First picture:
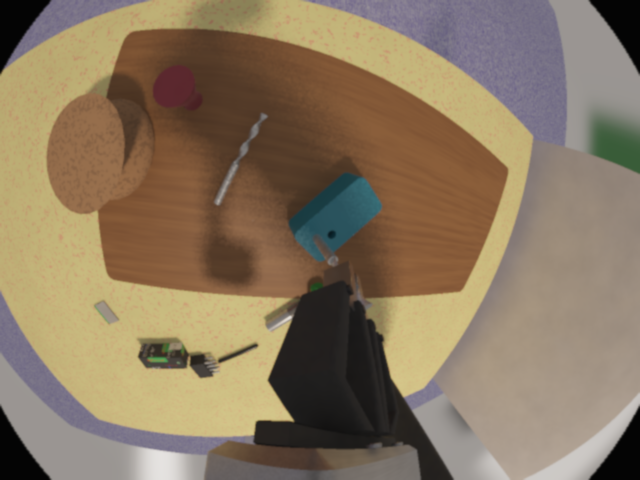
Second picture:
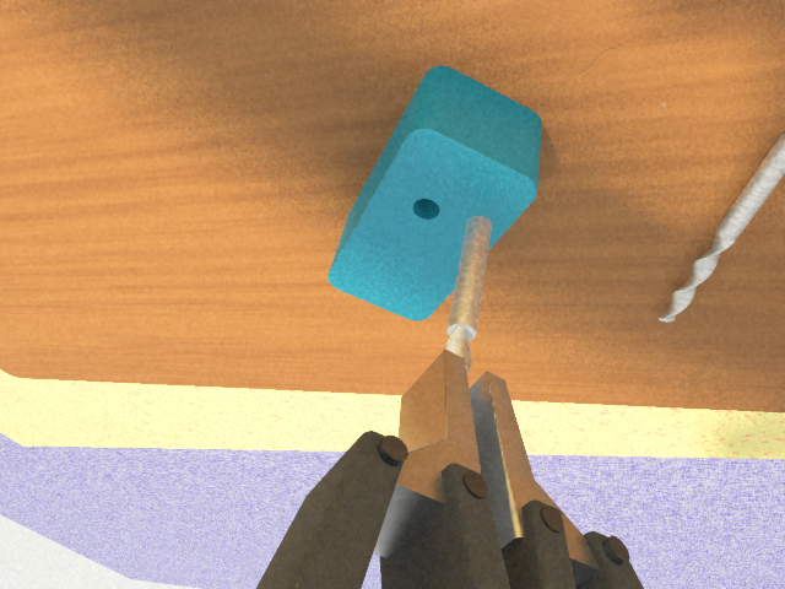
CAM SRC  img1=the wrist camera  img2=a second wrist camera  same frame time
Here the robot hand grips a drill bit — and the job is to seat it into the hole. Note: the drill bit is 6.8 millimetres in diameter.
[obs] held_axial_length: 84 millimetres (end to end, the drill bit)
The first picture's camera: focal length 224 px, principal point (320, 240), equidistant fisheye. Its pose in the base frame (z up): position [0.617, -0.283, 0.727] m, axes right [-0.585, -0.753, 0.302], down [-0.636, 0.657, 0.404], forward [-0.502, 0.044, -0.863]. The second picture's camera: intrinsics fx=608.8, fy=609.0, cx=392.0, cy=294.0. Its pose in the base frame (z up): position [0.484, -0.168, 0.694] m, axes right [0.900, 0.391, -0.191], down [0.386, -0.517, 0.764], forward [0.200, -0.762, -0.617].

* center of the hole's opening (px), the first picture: (331, 234)
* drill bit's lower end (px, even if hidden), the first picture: (316, 237)
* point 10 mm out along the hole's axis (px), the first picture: (336, 239)
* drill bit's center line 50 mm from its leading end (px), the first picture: (340, 271)
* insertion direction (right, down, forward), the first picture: [-0.30, -0.40, 0.86]
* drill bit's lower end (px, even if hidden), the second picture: (479, 223)
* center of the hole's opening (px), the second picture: (426, 209)
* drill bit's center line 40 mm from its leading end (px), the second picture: (459, 342)
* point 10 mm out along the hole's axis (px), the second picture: (420, 233)
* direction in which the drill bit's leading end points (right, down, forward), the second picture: [0.20, -0.76, 0.62]
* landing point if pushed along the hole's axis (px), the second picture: (482, 203)
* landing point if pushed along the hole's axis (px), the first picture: (313, 233)
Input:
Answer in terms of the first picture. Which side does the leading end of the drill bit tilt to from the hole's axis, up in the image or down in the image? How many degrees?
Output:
up, 1°
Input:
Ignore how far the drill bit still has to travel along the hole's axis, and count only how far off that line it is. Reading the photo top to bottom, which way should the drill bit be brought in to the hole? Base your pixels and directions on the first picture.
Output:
Toward the bottom
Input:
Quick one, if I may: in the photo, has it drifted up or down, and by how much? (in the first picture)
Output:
Up, 3 mm
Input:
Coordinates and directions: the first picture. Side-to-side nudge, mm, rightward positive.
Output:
16 mm
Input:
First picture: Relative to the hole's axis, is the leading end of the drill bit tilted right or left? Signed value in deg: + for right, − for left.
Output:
0
